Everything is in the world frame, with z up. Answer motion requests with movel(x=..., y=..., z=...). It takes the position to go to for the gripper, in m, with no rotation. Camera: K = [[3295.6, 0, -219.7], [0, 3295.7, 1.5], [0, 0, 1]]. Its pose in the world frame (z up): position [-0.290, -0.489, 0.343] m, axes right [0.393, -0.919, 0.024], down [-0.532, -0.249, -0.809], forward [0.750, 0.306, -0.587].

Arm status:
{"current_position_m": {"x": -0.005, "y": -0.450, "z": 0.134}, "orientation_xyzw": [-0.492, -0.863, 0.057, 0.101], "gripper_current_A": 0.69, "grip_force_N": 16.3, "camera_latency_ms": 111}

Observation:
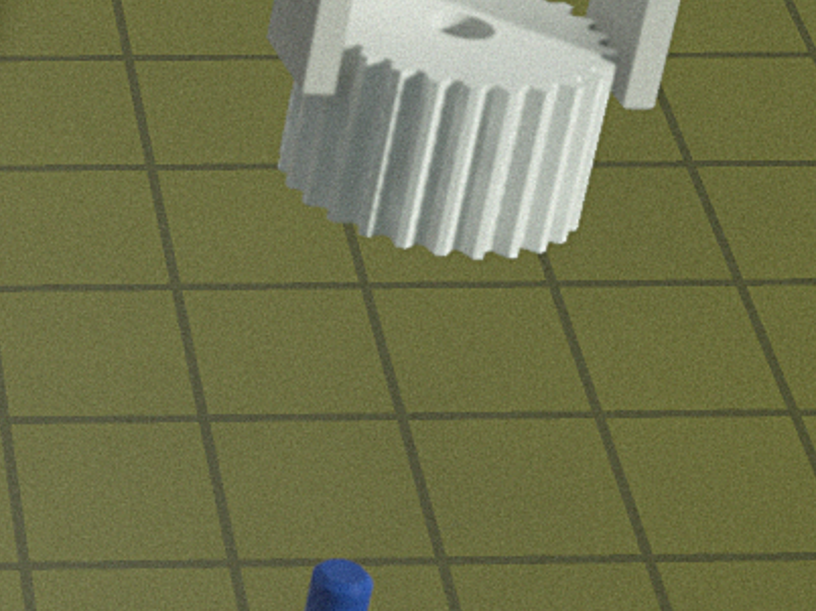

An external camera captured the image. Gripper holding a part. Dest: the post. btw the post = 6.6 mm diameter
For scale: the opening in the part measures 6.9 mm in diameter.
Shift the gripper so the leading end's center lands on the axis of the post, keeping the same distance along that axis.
movel(x=-0.022, y=-0.452, z=0.138)
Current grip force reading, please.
16.3 N
